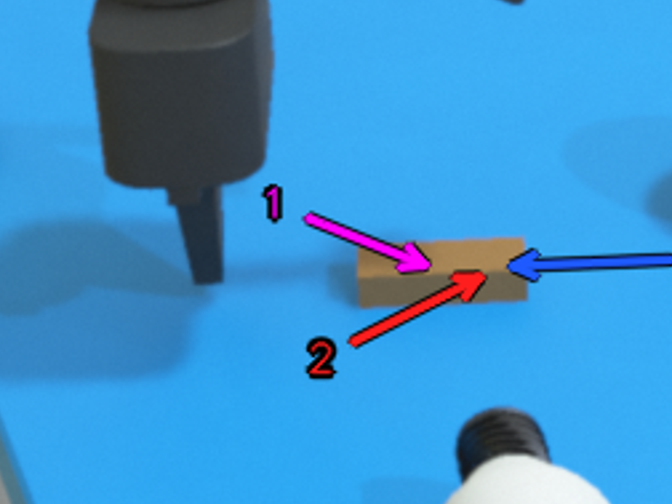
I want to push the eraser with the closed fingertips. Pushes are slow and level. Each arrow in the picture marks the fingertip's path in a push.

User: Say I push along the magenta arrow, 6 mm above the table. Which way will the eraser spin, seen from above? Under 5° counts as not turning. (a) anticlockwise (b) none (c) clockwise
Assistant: a
